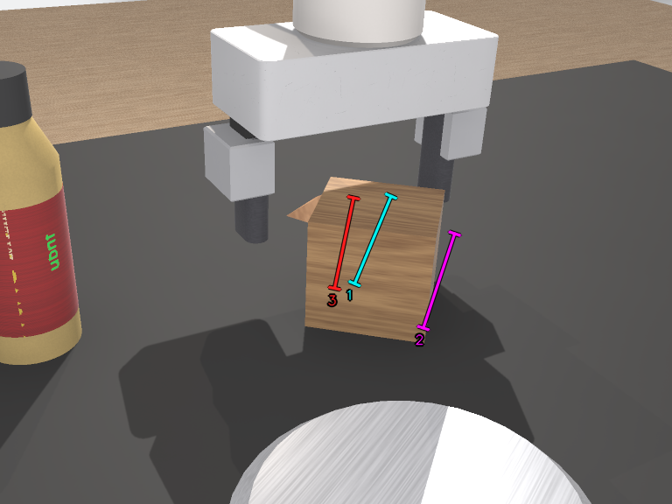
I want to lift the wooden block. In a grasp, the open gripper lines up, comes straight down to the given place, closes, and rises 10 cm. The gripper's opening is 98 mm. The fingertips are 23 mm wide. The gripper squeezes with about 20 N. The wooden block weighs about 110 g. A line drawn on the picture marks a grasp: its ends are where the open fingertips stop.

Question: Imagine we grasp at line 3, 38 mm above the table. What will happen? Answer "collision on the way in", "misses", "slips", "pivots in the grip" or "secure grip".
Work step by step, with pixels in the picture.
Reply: Open fingertips: (334, 288) and (353, 197)
Way in: clear.
The fingers overlap it by 20 mm from their tips.
Width at the pads: 55 mm
Once gripped, the pads press on it about 5° from head-on.
Weight: about 110 g
Center of mass: (375, 257), 16 mm horizontally from the middle of where it's gripped
The pads can hold that.
Answer: secure grip
